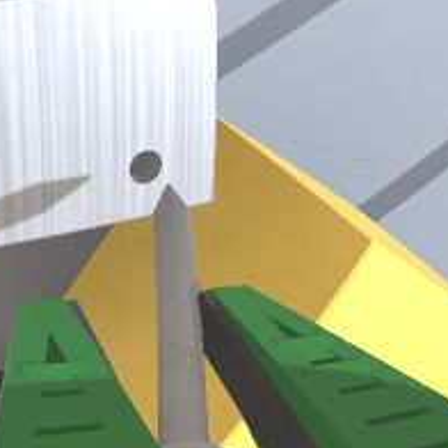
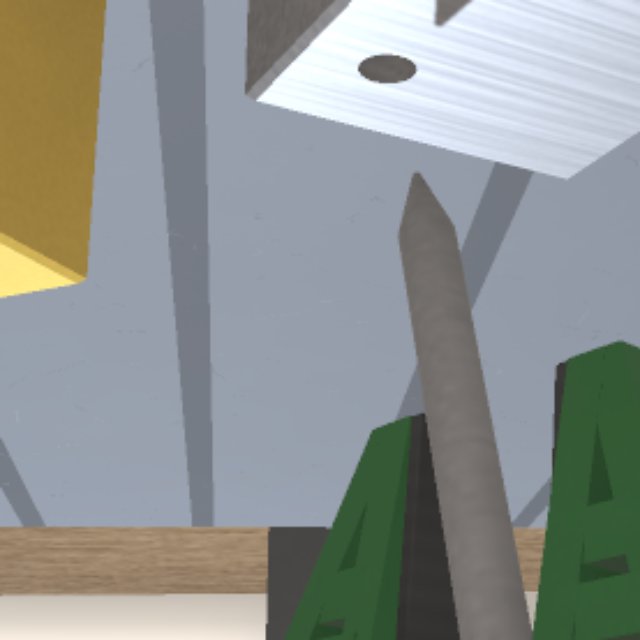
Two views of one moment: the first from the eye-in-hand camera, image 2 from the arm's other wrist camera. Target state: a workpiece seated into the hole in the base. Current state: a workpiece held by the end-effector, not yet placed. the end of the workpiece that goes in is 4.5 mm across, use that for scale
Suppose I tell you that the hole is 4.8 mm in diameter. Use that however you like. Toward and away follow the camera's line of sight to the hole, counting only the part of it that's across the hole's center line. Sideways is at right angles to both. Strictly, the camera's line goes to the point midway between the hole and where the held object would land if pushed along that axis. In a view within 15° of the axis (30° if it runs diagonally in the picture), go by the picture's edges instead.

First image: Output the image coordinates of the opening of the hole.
(145, 167)

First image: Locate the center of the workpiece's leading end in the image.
(168, 186)

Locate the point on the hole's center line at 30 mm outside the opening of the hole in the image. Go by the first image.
(256, 279)

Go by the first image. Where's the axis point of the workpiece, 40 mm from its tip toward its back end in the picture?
(183, 425)

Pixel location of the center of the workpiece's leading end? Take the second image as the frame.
(416, 175)

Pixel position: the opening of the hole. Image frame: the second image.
(387, 69)

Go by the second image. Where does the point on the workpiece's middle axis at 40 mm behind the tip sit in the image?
(491, 606)

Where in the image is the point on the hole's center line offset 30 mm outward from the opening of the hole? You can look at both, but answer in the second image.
(388, 419)

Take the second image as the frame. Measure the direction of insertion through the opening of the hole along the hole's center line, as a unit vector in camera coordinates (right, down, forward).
[-0.04, -0.94, 0.34]

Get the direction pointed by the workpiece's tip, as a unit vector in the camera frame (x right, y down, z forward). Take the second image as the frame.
[-0.18, -0.74, 0.64]

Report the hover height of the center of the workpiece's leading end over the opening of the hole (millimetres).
9.7 mm

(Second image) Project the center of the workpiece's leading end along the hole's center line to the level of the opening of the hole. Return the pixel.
(415, 68)

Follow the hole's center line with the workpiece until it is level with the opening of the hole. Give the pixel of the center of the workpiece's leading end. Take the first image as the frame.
(137, 155)

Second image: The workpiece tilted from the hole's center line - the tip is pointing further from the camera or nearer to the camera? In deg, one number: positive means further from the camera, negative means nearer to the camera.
22

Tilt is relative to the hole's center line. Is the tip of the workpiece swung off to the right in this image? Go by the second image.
No.

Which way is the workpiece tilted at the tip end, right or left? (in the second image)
Left
